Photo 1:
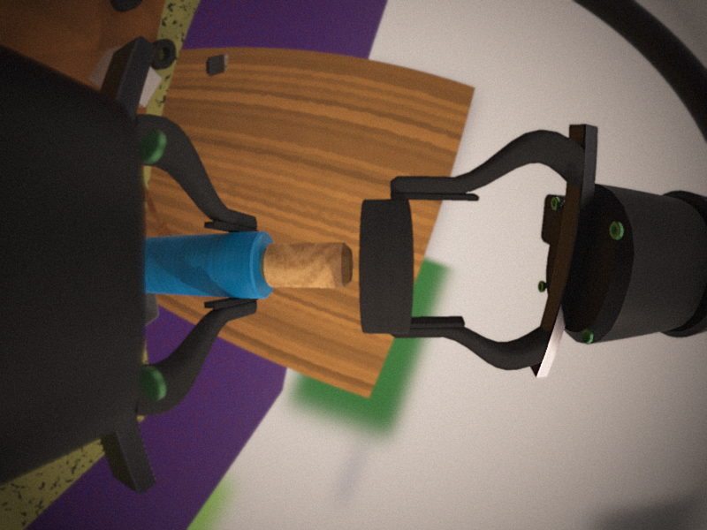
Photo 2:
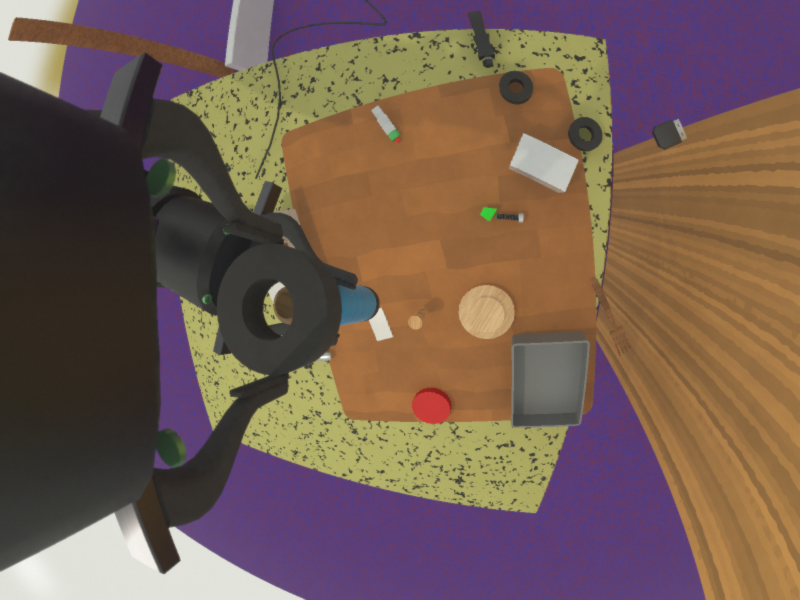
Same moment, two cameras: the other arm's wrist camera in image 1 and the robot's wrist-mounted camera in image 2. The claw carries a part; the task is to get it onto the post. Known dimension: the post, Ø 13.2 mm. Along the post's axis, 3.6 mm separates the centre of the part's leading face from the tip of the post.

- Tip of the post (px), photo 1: (351,265)
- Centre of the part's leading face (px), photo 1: (364,266)
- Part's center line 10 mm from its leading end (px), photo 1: (398,266)
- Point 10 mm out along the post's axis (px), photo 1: (386,265)
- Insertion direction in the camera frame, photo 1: [-1.00, 0.00, 0.10]
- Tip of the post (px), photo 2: (286,305)
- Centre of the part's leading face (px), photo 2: (286,308)
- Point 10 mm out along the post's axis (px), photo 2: (271,305)
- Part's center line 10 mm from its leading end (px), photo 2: (270,309)
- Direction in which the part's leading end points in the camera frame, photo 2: [0.17, 0.00, 0.99]
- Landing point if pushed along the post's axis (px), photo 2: (291,308)
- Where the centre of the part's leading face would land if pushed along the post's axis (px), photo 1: (352,266)
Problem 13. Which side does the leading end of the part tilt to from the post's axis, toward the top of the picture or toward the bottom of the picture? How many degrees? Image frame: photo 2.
0°
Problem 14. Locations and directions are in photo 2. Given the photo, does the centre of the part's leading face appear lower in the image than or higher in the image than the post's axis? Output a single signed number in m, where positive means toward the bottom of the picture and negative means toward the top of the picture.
+0.0012
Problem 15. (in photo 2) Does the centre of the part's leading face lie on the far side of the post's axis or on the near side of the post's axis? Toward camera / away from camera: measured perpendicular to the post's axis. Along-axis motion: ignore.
Near side
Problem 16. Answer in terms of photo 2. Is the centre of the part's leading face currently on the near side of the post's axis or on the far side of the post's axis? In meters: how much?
Near side, 0.0019 m
